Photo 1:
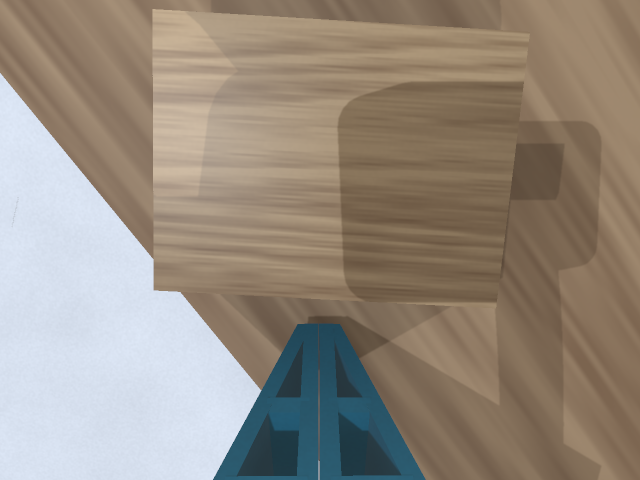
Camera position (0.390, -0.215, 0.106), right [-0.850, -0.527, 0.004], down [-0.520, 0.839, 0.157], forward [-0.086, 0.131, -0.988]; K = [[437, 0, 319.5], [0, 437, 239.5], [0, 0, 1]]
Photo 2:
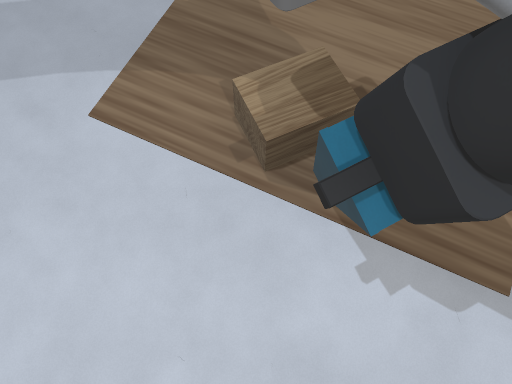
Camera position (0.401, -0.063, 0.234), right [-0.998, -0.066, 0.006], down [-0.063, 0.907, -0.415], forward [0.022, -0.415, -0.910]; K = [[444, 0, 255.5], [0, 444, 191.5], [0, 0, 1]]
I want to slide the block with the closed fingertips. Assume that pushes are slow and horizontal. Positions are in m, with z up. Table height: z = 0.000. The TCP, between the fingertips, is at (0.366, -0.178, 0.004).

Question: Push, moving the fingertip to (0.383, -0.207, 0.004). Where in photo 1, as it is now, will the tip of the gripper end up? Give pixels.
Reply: (326, 214)

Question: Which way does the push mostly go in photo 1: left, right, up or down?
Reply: up

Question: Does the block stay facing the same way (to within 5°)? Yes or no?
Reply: Yes

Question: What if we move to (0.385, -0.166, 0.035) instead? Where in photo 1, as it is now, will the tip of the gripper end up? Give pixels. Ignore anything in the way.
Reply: (197, 422)

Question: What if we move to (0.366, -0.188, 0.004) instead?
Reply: (340, 318)

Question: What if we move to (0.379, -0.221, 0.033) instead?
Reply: (391, 169)
